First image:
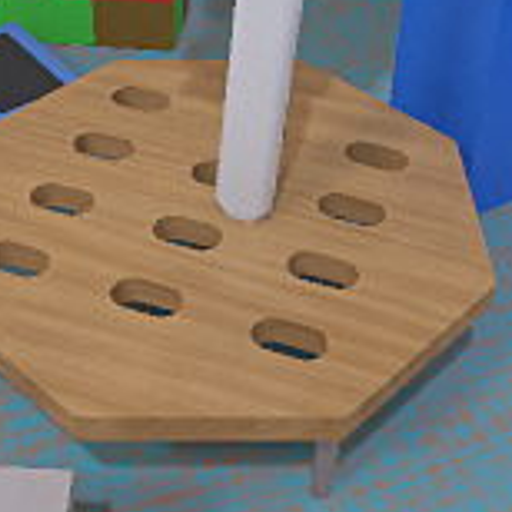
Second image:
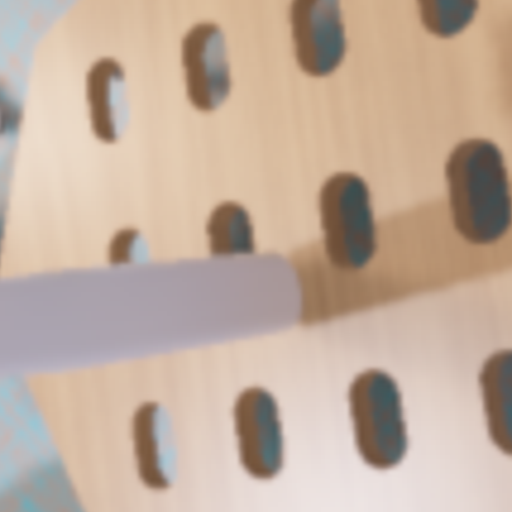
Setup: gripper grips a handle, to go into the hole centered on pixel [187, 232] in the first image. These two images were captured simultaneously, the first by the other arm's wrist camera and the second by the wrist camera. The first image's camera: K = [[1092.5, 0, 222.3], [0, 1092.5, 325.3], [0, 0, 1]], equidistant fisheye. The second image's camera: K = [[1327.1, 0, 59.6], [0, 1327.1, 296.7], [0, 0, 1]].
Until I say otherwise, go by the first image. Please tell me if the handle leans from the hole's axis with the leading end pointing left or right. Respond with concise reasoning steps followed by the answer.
Leading end at (241, 214)
50 mm back along its center line: (266, 20)
If it were straight, that would be at (248, 18)
The difference has a component of 18.7 px right
At about 5.18 px/mm, that's 18.7 / 5.18 = 3.6 mm
Its rear end leans asin(3.6 / 50) = 4° that way, so its leading end points left
Answer: Left
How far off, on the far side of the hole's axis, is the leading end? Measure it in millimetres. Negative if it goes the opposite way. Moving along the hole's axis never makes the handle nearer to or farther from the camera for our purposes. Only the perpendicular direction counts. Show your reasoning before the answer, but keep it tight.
The first image: leading end at (241, 214), hole at (187, 232)
The second image: leading end at (289, 290), hole at (231, 247)
Let g be the gap along the axis, d the offset away from the first image's camera, and s the offset to the right in the first image
s ≈ 11.9 mm
In the first image it looks 3.9 mm out along the axis: 0.75 g + 0.66 d - 0.02 s = 3.9
In the second image it looks -9.4 mm out along the axis: 0.55 g - 0.69 d - 0.47 s = -9.4
Solving: g = 0.4 mm, d = 5.8 mm
Answer: 5.8
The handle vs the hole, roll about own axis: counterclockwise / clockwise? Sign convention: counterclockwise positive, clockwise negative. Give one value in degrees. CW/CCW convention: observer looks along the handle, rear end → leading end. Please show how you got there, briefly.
Across its leading end, its midline runs from (225, 209) to (258, 219)
Matched to the hole, that would run from (225, 208) to (258, 219)
So it's rolled about 1° counterclockwise
Answer: 1
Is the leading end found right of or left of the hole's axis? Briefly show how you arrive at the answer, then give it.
Leading end at (241, 214), hole at (187, 232)
Gap along the axis ≈ 0.4 mm
Pushed straight in, it lands at (241, 215)
Its miss has a component of 54.1 px right
Scale that way ≈ 4.55 px/mm
Offset = 54.1 / 4.55 = 11.9 mm
Answer: Right
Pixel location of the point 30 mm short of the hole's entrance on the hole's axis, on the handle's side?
(186, 120)
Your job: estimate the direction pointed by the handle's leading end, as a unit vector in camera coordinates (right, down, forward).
[-0.09, 0.68, 0.72]
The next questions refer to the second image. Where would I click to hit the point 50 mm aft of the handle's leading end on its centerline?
(101, 315)
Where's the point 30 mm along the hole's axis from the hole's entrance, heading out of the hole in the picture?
(120, 242)
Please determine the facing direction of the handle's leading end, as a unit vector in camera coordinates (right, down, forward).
[0.62, -0.07, 0.78]
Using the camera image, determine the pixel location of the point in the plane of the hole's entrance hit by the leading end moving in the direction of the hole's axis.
(290, 290)
